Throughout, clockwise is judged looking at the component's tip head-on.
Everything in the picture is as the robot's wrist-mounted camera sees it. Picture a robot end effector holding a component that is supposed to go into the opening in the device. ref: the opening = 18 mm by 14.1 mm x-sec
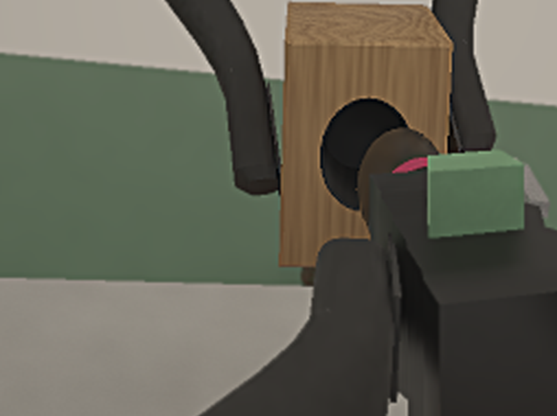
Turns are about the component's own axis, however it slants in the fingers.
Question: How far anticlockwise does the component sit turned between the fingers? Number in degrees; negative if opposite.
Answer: -3
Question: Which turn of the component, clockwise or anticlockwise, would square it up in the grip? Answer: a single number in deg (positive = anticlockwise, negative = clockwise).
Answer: +3
